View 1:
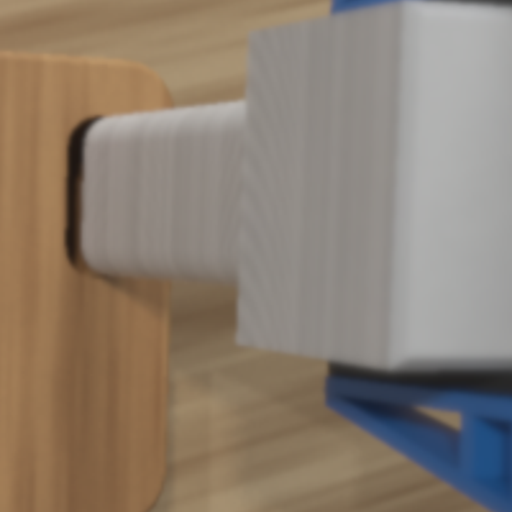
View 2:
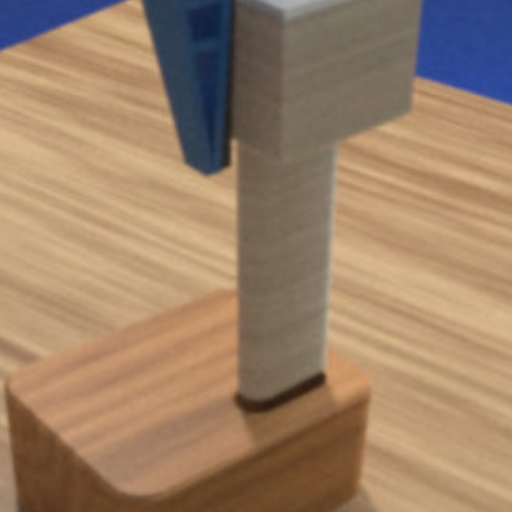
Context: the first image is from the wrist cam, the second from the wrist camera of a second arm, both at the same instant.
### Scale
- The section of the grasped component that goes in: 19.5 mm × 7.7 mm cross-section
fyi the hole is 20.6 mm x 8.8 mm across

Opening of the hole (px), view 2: (280, 388)
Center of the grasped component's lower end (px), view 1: (111, 196)
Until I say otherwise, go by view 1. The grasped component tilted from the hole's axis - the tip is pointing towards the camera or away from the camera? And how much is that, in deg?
0°
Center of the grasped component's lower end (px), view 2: (282, 374)
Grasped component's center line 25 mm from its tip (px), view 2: (285, 260)
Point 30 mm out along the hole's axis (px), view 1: (220, 184)
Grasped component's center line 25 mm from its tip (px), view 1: (215, 194)
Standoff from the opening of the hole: 3.4 mm
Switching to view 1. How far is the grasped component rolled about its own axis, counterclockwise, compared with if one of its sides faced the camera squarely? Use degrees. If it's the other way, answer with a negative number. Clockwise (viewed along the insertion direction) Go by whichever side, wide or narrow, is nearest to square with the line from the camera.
-2
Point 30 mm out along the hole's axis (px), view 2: (289, 249)
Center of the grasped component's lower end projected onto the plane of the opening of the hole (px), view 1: (99, 197)
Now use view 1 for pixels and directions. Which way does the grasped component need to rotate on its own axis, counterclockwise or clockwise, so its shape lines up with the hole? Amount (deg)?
1° clockwise
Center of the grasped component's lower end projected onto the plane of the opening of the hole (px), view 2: (281, 388)
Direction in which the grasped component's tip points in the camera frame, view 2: [-0.01, 0.76, 0.65]
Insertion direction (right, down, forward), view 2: [-0.04, 0.78, 0.63]
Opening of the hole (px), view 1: (97, 197)
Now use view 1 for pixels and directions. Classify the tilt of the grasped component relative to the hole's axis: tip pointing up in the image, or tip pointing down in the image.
Up
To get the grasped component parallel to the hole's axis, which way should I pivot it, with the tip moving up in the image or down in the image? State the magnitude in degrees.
2° down
